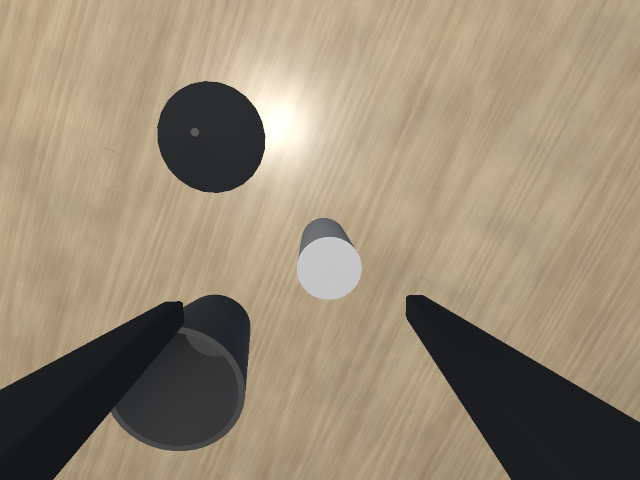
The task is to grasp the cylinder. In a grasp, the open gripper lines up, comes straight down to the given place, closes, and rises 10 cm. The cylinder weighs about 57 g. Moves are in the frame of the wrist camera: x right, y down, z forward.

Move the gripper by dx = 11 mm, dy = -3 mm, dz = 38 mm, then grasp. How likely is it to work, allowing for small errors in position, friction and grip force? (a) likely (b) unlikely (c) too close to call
c

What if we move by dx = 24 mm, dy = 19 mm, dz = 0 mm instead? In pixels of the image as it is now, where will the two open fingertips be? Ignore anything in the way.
(246, 362) and (467, 355)

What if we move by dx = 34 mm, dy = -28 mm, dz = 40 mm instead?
(284, 238) and (451, 234)

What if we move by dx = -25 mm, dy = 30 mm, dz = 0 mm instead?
(119, 391) and (342, 383)

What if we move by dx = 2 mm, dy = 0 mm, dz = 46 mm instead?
(224, 292) and (386, 288)
